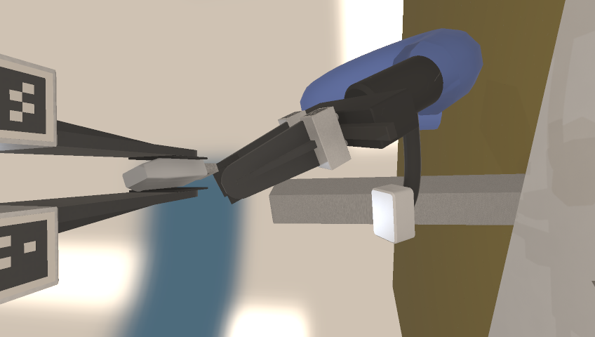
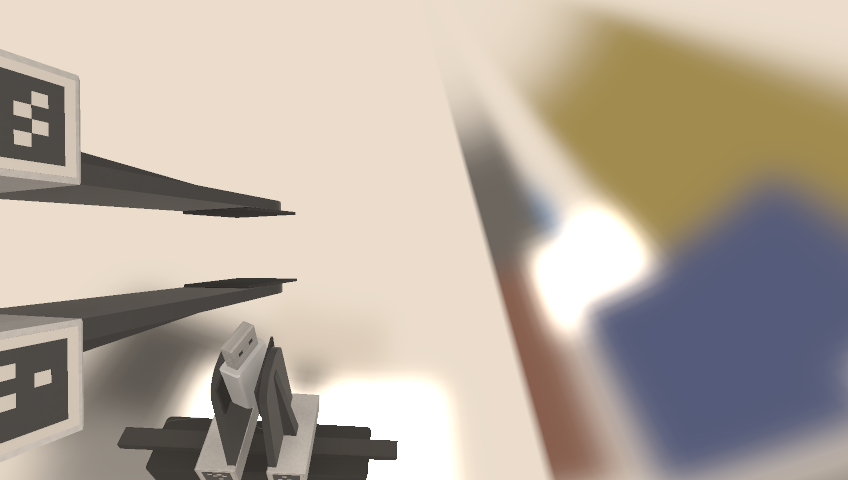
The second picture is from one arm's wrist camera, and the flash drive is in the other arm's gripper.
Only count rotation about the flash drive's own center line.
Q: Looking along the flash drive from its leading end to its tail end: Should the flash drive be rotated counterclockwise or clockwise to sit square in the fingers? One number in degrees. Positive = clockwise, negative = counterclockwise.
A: -20
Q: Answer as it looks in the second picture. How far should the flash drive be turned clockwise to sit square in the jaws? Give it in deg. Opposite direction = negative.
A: -20
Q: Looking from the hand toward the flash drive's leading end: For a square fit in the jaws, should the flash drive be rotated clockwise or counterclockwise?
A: clockwise
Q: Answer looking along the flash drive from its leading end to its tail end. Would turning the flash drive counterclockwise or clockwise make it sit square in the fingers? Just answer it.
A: counterclockwise
